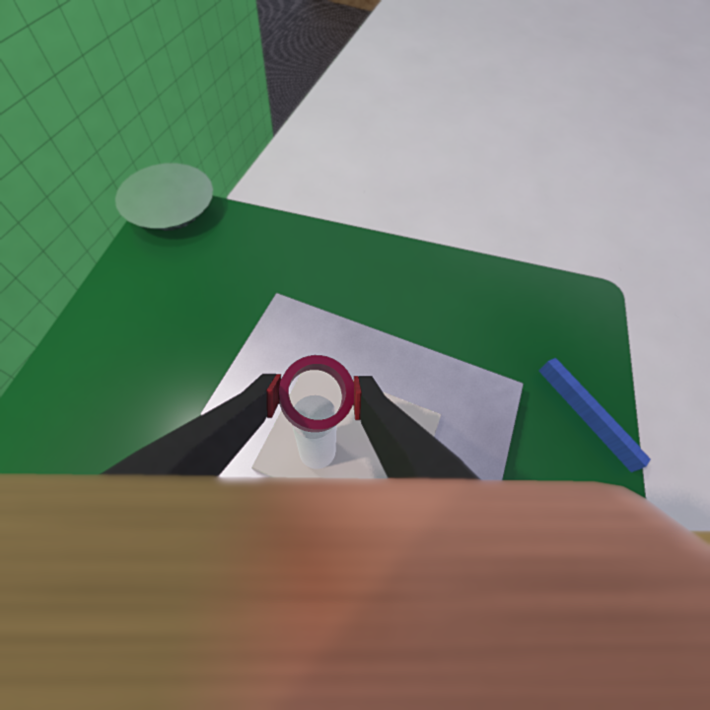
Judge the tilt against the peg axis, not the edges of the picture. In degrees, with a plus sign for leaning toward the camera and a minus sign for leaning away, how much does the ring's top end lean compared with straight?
+12°
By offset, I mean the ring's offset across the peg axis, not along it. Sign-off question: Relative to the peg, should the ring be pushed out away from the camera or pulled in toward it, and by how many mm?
In toward the camera, 1.3 mm
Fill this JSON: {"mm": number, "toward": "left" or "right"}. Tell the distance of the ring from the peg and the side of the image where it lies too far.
{"mm": 1.1, "toward": "right"}
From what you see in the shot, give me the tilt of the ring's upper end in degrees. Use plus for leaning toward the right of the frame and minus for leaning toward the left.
7°
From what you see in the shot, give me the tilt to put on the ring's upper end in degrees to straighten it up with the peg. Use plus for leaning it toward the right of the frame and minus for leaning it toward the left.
-7°
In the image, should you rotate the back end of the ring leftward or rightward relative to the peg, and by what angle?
Leftward, 7°
